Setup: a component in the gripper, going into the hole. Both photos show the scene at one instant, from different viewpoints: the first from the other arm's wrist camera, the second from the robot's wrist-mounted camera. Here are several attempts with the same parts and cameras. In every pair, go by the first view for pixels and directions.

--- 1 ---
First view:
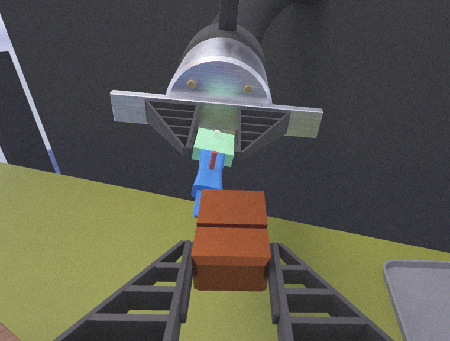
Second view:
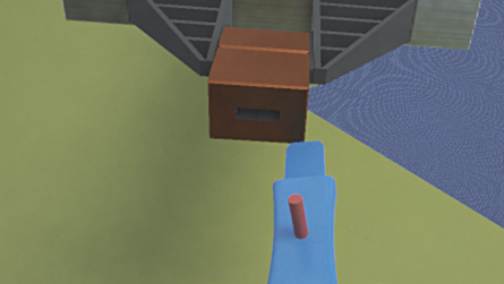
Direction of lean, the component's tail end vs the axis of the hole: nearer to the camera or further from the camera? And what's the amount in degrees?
Further, 3 degrees
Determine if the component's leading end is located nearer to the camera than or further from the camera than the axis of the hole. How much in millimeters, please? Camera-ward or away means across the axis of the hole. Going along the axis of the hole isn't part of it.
Further, 7.7 mm
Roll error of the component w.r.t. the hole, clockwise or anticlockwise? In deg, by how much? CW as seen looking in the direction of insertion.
Anticlockwise, 11 degrees
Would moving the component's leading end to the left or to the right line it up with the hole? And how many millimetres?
Right, 10.5 mm
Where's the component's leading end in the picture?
(203, 218)
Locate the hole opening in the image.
(232, 205)
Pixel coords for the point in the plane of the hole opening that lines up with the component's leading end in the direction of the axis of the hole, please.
(203, 218)
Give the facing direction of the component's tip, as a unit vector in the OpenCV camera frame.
[0.01, 0.53, -0.85]

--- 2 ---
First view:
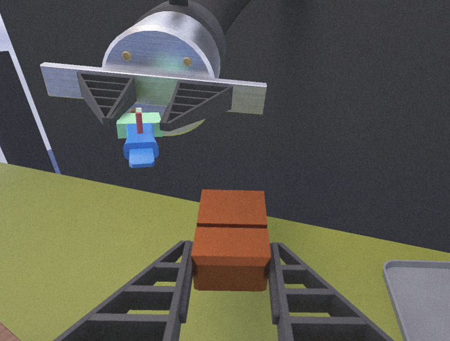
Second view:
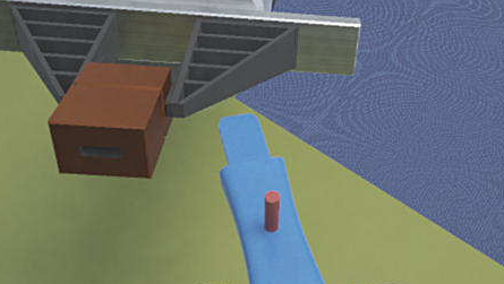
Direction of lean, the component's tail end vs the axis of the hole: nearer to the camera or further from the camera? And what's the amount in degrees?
Further, 16 degrees
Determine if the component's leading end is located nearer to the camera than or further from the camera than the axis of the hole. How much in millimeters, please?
Nearer, 6.3 mm
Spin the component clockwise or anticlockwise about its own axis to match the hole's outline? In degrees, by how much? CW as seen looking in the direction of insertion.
Clockwise, 2 degrees
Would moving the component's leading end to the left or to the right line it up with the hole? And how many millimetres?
Right, 34.1 mm
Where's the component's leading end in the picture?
(142, 165)
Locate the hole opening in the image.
(232, 205)
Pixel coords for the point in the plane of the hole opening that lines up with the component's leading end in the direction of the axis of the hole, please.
(139, 171)
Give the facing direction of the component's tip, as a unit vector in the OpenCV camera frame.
[0.31, 0.38, -0.87]

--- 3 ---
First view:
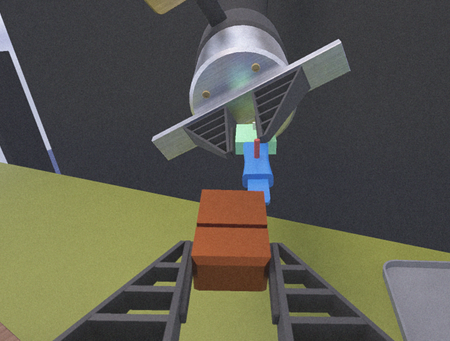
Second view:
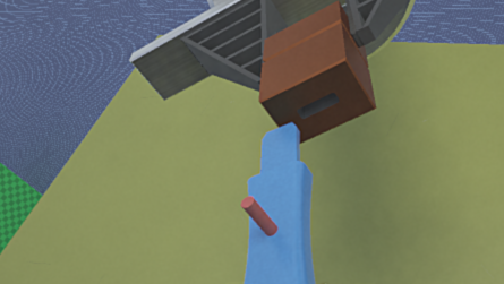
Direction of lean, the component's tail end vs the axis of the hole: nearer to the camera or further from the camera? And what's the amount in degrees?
Further, 4 degrees
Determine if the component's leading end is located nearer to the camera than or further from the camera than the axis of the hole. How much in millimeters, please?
Further, 1.0 mm
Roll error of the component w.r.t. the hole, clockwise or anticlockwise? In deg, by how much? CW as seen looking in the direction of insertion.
Clockwise, 3 degrees
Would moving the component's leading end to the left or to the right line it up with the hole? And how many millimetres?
Left, 9.8 mm
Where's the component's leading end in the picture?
(259, 203)
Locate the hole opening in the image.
(232, 205)
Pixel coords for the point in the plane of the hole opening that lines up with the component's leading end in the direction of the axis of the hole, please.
(259, 207)
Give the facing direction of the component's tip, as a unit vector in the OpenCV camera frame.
[-0.01, 0.51, -0.86]

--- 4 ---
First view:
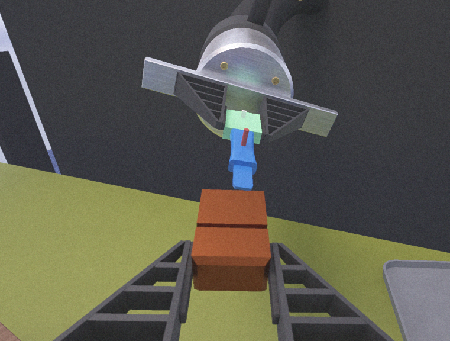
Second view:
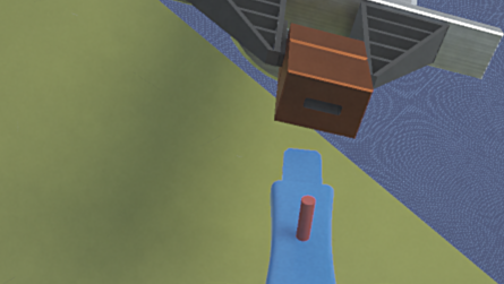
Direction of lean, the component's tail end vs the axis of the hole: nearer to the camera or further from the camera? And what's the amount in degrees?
0 degrees
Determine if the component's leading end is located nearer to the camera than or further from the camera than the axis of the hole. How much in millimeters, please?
Further, 4.3 mm
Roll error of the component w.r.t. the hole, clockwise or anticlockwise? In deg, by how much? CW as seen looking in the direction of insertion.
Anticlockwise, 8 degrees
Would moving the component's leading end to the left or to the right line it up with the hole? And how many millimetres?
Left, 3.9 mm
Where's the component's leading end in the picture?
(242, 188)
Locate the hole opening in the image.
(232, 205)
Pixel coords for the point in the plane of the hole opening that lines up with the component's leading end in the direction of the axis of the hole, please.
(243, 214)
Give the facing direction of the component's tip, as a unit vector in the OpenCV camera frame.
[0.01, 0.57, -0.82]

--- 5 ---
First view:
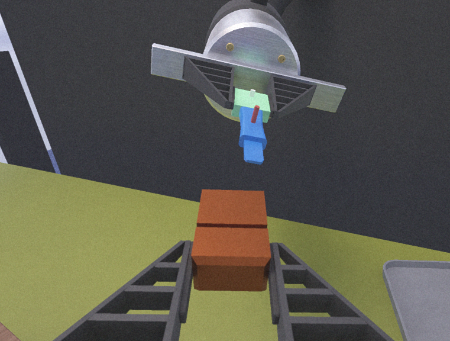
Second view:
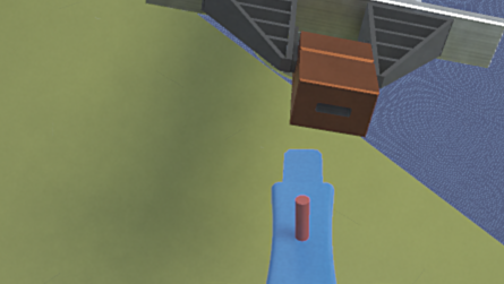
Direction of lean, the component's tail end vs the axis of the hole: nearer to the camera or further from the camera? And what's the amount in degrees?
Nearer, 2 degrees
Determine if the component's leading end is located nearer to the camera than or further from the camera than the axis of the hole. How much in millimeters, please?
Nearer, 2.4 mm
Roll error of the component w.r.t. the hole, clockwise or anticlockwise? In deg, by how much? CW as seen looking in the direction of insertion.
Anticlockwise, 10 degrees
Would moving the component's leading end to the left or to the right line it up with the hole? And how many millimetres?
Left, 8.8 mm
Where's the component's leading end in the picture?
(253, 162)
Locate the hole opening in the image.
(232, 205)
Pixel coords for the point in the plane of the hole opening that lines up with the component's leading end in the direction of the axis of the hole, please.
(256, 200)
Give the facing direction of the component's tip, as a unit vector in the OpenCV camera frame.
[0.01, 0.59, -0.80]

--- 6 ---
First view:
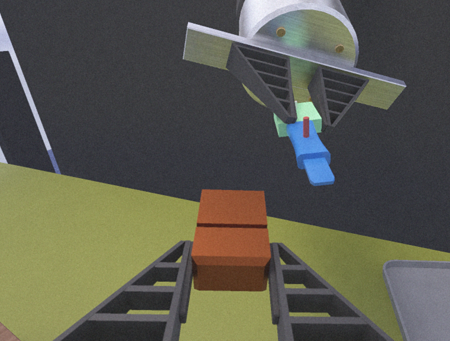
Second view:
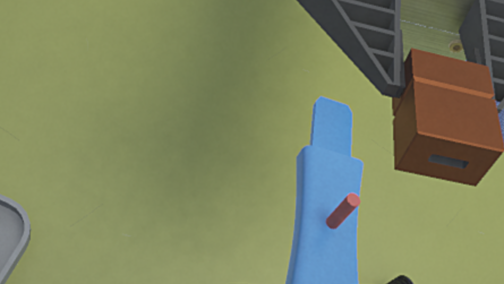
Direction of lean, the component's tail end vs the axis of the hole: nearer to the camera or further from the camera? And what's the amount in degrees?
Further, 2 degrees
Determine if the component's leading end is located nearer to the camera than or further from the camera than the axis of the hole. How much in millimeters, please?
Nearer, 3.6 mm
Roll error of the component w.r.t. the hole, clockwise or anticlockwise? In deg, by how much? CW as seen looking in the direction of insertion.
Clockwise, 9 degrees
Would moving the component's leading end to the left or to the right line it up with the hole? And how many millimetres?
Left, 33.2 mm
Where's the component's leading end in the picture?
(323, 183)
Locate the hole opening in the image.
(232, 205)
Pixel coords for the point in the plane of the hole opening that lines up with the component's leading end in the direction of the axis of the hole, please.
(323, 183)
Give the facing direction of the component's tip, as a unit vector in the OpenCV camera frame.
[0.02, 0.53, -0.85]
